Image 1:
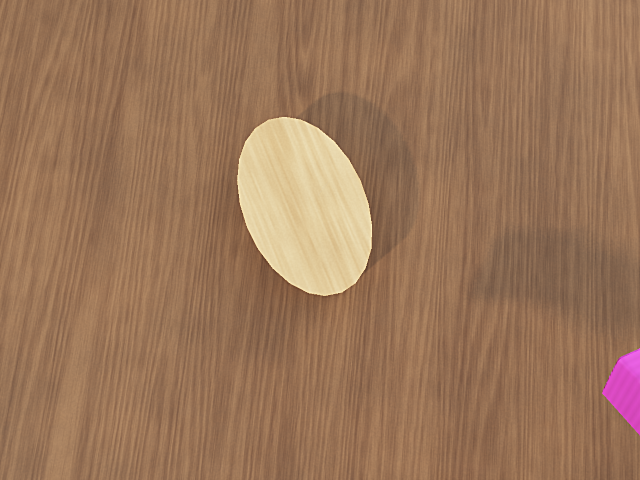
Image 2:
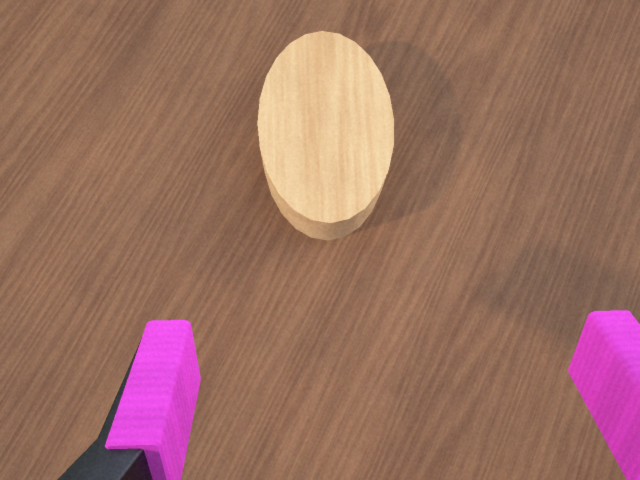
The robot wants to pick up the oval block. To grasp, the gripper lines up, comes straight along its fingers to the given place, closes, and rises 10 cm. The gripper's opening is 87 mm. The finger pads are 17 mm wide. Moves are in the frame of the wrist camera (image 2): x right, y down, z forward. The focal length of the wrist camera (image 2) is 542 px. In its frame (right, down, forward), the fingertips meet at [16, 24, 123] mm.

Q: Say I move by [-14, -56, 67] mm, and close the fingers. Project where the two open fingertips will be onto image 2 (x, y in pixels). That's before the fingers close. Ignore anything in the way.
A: [201, 150] and [447, 147]

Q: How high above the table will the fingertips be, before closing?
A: 23 mm

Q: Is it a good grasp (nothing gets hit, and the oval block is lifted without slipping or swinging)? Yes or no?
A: Yes

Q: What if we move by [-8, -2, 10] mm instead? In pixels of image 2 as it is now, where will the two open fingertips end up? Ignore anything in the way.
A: [171, 334] and [525, 326]

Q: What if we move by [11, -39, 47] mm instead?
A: [264, 195] and [539, 191]
